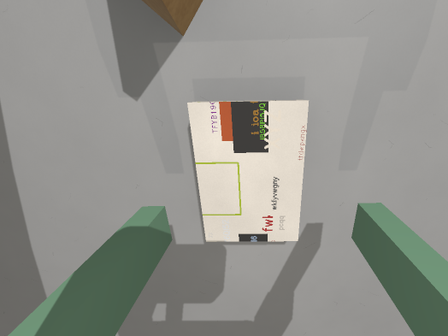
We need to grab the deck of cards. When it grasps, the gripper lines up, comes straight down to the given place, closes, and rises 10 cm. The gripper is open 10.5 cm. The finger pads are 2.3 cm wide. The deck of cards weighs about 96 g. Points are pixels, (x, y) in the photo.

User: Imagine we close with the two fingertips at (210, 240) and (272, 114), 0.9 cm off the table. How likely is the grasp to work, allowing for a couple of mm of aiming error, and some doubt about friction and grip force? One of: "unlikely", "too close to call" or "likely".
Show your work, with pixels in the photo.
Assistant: Way in: a finger hits the deck of cards at (297, 105).
Answer: unlikely
